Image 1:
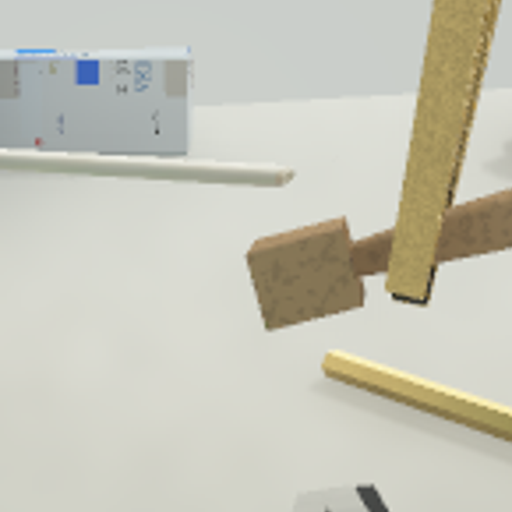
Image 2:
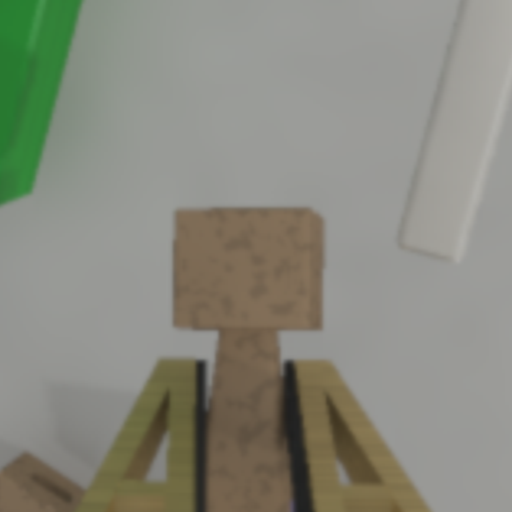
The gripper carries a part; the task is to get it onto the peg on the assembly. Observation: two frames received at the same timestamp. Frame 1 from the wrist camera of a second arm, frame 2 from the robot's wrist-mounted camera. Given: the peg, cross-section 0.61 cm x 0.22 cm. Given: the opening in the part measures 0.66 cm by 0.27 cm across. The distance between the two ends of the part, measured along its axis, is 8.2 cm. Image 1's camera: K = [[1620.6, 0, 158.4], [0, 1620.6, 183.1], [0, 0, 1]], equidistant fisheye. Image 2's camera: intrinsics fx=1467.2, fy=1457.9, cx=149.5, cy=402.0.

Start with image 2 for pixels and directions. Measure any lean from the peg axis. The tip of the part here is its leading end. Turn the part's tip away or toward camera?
toward
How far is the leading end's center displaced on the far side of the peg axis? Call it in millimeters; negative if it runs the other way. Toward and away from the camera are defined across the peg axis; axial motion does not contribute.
12.7
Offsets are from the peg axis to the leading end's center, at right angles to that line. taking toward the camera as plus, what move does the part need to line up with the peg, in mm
+12.7 mm
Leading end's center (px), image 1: (260, 284)
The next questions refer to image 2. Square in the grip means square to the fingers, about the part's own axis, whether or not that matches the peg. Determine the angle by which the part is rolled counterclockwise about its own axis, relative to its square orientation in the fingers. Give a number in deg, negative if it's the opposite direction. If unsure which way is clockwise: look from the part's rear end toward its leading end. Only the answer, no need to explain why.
14
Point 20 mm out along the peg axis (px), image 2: (371, 458)
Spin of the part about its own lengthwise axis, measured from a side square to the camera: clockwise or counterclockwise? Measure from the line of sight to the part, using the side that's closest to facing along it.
Counterclockwise
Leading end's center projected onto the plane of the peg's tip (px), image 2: (257, 182)
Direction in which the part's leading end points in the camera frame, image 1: [-0.95, 0.26, 0.16]
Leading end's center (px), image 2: (250, 212)
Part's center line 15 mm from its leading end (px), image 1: (383, 252)
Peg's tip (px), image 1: (288, 177)
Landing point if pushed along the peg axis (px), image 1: (235, 282)
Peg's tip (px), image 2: (427, 254)
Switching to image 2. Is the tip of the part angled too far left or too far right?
Too far left
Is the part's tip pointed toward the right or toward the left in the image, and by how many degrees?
Toward the left, 13°
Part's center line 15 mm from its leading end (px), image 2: (248, 365)
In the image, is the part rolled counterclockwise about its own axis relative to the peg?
No
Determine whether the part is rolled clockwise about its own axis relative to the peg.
Yes
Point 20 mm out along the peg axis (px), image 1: (440, 186)
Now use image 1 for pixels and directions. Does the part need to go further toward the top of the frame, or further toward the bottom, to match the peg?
Further toward the top
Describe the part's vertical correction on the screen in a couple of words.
Move it up
